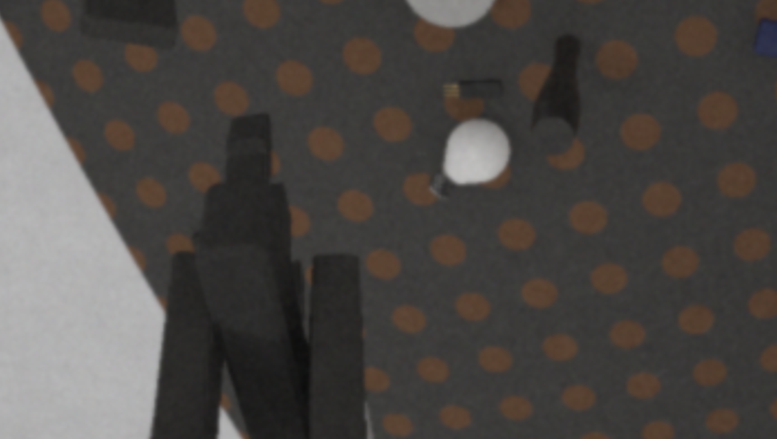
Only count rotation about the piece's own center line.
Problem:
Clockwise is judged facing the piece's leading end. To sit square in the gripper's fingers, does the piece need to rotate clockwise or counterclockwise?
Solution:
Counterclockwise
